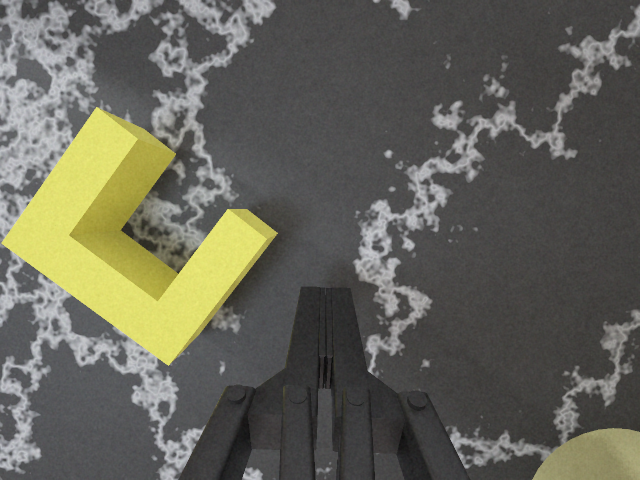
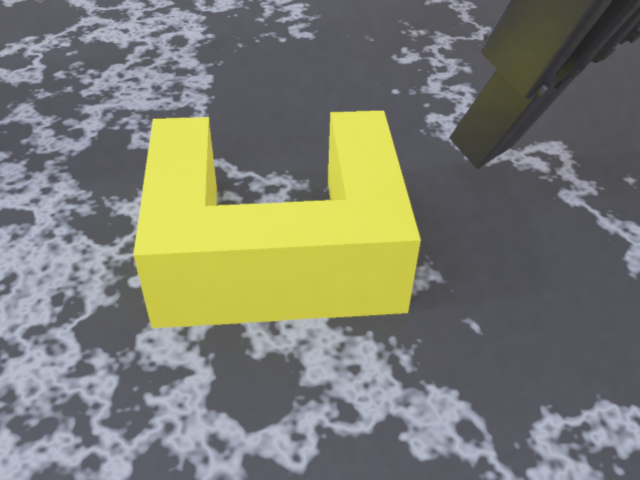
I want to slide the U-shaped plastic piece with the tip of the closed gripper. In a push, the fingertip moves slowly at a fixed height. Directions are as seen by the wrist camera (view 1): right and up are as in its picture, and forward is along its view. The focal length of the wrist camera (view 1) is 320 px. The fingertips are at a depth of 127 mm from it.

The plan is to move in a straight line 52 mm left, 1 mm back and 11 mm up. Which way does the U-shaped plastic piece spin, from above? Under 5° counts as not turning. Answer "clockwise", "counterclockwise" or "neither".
neither

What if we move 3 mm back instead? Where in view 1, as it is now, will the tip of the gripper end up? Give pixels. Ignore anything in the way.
(325, 303)

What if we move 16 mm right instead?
(365, 301)

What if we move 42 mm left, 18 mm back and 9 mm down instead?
(203, 337)
